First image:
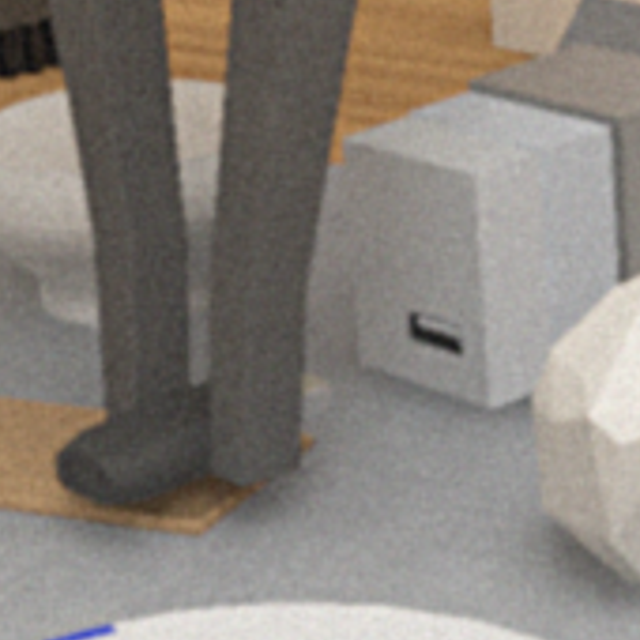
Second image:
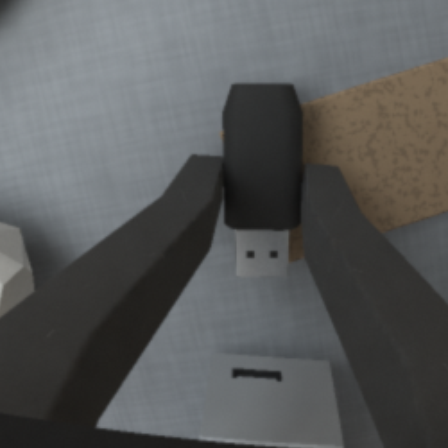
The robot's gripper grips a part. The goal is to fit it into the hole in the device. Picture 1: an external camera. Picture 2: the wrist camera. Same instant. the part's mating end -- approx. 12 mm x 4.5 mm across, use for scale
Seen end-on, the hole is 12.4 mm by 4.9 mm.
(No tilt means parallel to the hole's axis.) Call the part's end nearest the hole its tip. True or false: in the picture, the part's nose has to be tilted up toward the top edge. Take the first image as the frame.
False
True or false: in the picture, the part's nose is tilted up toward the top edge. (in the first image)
True
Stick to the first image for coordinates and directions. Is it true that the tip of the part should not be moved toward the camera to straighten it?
No
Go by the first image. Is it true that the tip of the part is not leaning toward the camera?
Yes
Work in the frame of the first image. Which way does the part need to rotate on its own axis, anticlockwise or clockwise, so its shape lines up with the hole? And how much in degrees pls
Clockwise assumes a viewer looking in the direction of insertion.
Anticlockwise, 1°
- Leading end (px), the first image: [304, 386]
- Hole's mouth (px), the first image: [434, 333]
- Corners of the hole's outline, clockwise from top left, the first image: [407, 309], [460, 327], [462, 357], [409, 339]
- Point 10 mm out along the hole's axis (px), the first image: [385, 351]
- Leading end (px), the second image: [262, 274]
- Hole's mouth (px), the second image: [256, 374]
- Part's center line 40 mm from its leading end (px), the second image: [262, 101]
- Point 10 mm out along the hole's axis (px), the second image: [260, 339]
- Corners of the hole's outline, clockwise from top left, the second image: [232, 367], [281, 371], [282, 381], [231, 377]
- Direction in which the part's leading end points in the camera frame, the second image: [0.02, 0.95, 0.32]
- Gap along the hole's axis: 26.9 mm
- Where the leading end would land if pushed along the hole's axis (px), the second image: [253, 373]
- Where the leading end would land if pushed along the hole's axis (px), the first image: [439, 336]
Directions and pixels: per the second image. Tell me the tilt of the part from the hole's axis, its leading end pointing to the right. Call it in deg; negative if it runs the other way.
4
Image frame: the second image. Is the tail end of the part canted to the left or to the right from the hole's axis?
Left
